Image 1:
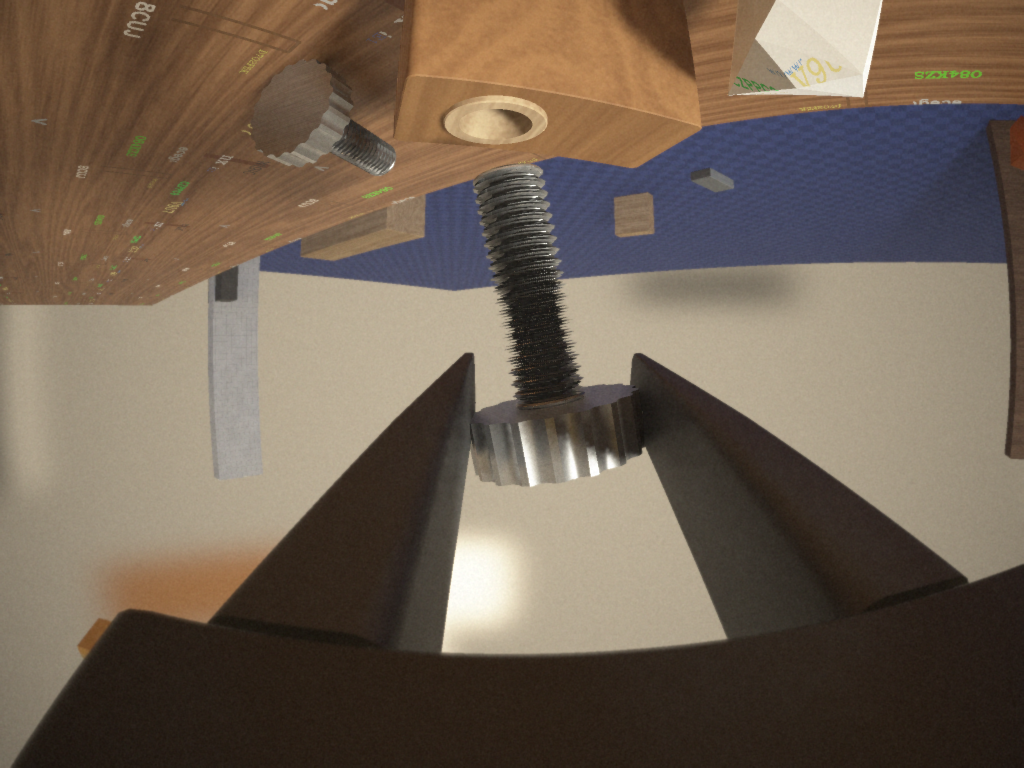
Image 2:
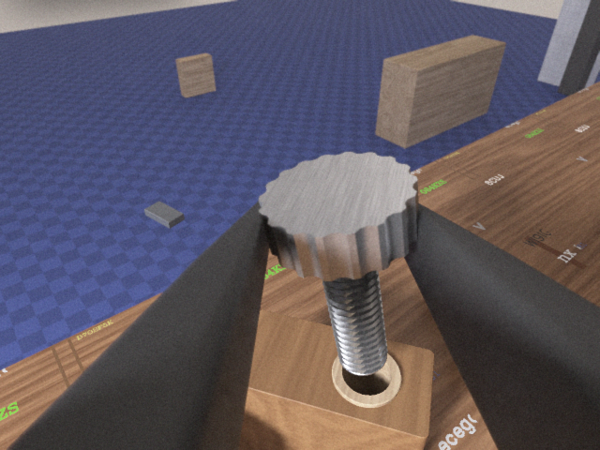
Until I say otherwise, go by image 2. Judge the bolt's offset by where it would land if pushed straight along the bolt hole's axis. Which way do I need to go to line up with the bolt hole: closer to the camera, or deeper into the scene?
Deeper into the scene.
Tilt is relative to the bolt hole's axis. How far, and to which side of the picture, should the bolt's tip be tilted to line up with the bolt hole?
11° to the left
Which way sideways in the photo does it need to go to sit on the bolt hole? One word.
right
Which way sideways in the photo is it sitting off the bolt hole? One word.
left
